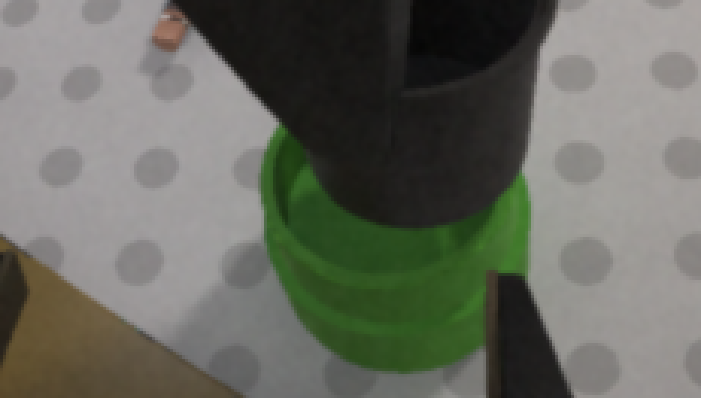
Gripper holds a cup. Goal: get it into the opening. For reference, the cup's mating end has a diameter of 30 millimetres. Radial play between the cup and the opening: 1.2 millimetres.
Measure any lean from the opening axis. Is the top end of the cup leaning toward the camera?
No

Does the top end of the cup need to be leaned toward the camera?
Yes

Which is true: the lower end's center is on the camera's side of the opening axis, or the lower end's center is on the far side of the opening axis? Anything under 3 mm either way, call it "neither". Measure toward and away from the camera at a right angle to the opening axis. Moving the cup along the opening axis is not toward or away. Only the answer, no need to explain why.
neither

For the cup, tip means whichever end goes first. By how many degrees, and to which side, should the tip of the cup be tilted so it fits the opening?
2° to the right

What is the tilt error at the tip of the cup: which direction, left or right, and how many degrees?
Left, 2°

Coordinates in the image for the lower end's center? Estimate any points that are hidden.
(417, 136)

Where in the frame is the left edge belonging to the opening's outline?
(273, 188)

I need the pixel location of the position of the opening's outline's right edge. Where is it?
(500, 148)

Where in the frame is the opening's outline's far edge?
(370, 76)

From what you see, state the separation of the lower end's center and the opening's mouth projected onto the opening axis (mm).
7

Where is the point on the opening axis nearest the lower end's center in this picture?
(381, 144)

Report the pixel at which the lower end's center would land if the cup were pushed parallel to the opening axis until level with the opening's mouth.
(421, 161)

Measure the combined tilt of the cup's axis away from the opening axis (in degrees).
7
